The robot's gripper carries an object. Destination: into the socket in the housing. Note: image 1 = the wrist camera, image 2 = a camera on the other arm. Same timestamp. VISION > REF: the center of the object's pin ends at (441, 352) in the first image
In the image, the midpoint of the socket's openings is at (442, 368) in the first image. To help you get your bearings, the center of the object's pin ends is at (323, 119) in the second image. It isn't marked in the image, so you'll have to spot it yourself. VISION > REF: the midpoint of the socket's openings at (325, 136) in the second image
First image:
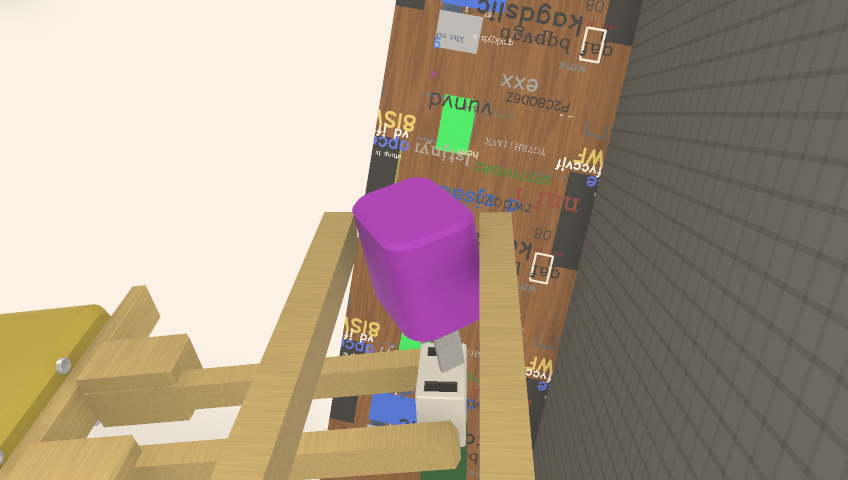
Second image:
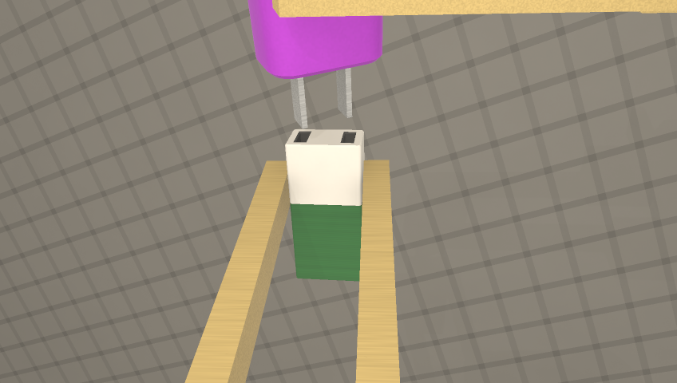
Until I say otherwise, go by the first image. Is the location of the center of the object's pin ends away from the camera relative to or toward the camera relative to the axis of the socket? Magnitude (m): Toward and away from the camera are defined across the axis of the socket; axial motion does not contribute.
0.0004 m away
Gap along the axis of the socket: 0.0051 m
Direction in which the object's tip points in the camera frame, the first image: [0.18, 0.84, 0.52]
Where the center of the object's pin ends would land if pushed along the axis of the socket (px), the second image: (324, 137)
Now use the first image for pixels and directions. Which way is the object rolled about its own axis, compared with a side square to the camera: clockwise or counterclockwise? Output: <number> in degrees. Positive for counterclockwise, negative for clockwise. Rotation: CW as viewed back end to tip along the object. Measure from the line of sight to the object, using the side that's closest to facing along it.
+18
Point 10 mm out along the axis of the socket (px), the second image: (323, 101)
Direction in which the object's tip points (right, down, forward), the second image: [0.04, 0.82, 0.58]
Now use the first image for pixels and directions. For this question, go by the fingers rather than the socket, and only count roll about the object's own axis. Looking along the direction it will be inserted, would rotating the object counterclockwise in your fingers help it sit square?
No
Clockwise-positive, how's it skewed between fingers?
-29°
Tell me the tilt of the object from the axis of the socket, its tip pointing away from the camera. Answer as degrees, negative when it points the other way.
0
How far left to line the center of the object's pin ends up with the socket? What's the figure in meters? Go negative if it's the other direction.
0.0000
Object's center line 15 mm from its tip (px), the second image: (319, 65)
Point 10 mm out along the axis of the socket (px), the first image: (441, 339)
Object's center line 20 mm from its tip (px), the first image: (427, 290)
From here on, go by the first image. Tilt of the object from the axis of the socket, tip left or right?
Right
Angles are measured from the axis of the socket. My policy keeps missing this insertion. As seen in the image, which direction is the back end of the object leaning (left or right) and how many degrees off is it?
Left, 8 degrees
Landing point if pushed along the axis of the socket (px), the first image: (441, 367)
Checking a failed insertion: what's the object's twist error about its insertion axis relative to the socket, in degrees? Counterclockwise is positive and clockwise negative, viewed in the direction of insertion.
29°
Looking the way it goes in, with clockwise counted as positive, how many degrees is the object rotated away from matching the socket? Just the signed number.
-29
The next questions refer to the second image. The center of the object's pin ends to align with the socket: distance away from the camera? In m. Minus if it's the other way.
0.0000
